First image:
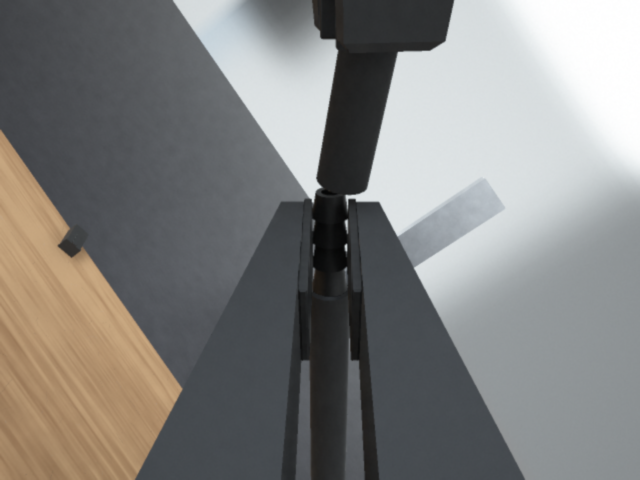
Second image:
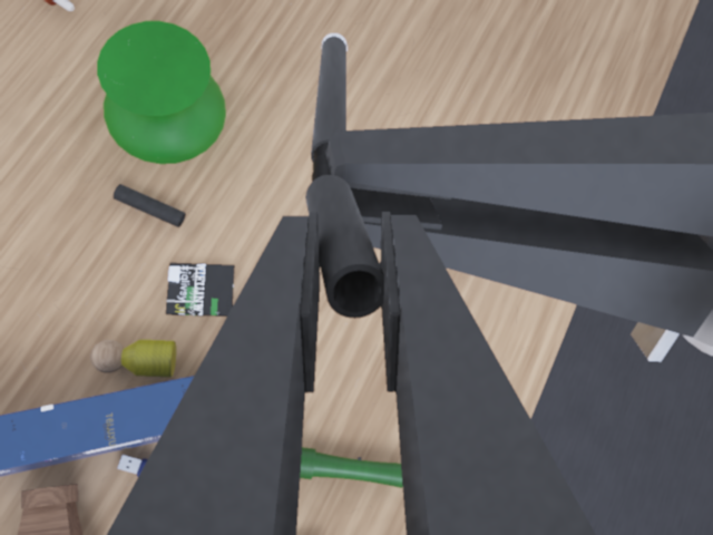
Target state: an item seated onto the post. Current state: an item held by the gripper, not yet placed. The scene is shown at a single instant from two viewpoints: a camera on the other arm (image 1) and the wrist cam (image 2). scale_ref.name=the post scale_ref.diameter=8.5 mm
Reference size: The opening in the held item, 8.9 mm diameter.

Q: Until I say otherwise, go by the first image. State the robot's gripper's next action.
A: Tilt the item's back end 9.1° left and 6.0° to the far side, pivoting on its leading end. Shift the item 2.5 mm left. Then push it straight on.
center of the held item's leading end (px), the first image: (341, 183)
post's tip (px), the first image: (330, 191)
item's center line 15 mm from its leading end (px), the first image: (354, 118)
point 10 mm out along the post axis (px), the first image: (330, 148)
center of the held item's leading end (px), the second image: (328, 196)
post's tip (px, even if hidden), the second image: (326, 200)
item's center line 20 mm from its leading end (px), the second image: (338, 229)
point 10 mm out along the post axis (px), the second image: (324, 221)
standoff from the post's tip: 2.2 mm
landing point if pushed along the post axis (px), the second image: (328, 192)
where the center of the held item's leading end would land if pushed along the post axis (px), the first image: (341, 192)
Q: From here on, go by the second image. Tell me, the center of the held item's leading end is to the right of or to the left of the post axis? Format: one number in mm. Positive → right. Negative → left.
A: 0.6
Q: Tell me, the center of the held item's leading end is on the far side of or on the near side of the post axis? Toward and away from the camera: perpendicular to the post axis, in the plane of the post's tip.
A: near side
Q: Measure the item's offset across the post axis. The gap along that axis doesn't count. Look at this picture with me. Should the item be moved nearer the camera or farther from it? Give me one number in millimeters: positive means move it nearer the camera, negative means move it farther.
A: -2.4 mm
